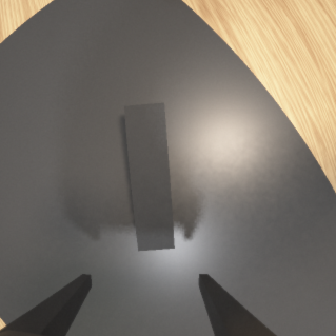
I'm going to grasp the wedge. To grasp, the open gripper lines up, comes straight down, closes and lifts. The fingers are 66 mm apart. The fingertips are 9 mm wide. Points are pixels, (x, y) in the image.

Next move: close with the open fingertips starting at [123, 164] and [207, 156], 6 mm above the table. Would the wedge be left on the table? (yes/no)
no
